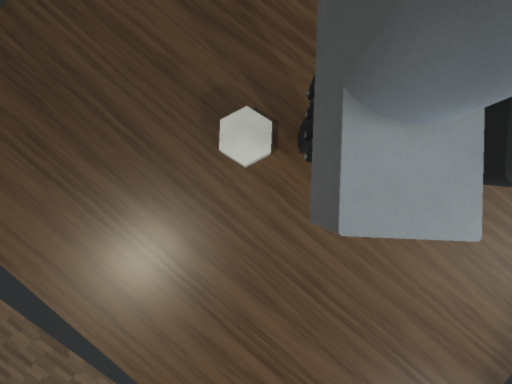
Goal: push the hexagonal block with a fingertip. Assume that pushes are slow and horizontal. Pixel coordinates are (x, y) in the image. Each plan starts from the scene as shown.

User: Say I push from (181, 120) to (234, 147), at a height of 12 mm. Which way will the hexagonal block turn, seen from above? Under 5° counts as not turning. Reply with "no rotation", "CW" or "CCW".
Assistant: CCW

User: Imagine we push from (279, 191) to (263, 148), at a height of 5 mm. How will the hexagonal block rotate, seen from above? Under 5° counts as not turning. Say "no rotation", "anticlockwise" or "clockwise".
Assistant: anticlockwise

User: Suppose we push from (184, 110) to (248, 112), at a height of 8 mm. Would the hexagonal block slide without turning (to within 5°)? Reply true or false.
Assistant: false

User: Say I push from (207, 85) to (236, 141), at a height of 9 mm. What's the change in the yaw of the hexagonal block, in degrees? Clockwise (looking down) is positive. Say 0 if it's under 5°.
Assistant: -35

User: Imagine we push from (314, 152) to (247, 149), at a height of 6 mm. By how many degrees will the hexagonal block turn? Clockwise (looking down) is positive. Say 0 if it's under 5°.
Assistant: 19

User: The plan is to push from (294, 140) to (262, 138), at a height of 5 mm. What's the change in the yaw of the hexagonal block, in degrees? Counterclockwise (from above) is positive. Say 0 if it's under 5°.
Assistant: 0
